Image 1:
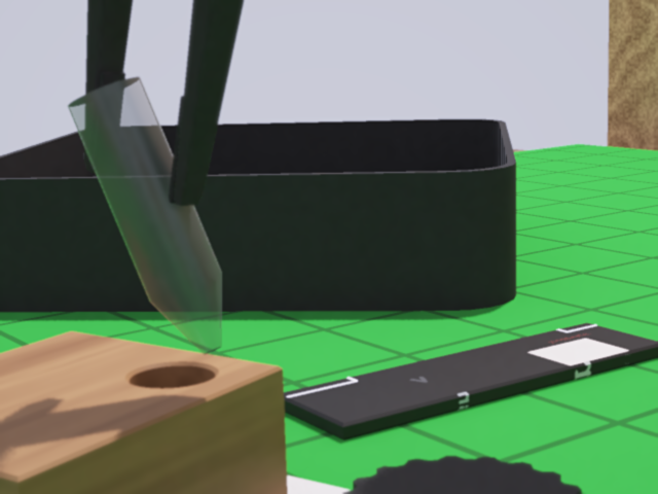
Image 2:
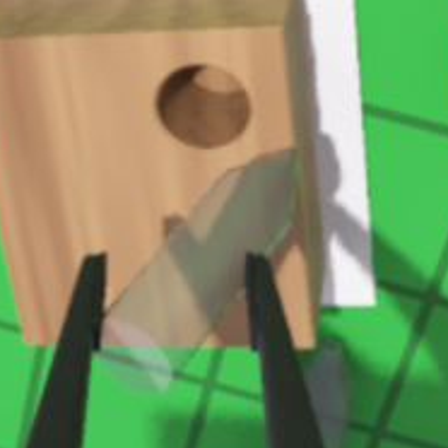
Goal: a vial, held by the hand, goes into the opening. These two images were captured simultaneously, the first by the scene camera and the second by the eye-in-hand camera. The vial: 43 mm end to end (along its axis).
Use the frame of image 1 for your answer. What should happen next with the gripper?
Swing the vial's rear end 20° right and 10° to the near side, pivoting on its tip. Shift the vial 6.7 mm left and 12.4 mm to the far side. Then slide it straight in.

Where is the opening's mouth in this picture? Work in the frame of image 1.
(172, 374)

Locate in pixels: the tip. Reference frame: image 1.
(212, 350)

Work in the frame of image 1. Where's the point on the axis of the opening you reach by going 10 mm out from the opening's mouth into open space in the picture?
(168, 316)

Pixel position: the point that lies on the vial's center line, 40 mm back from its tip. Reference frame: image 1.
(112, 111)

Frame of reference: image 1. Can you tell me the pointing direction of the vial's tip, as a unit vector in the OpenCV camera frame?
[0.38, 0.92, 0.05]

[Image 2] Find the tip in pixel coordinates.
(288, 160)

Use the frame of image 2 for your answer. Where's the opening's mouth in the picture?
(202, 109)

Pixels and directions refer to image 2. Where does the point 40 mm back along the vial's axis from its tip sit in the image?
(144, 340)

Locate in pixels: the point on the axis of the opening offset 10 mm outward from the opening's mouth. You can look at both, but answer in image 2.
(191, 142)

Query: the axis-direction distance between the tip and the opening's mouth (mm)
7.1 mm

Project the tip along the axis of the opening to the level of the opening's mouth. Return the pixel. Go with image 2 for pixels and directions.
(293, 136)

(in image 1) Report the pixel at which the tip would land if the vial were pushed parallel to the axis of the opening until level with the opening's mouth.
(214, 394)
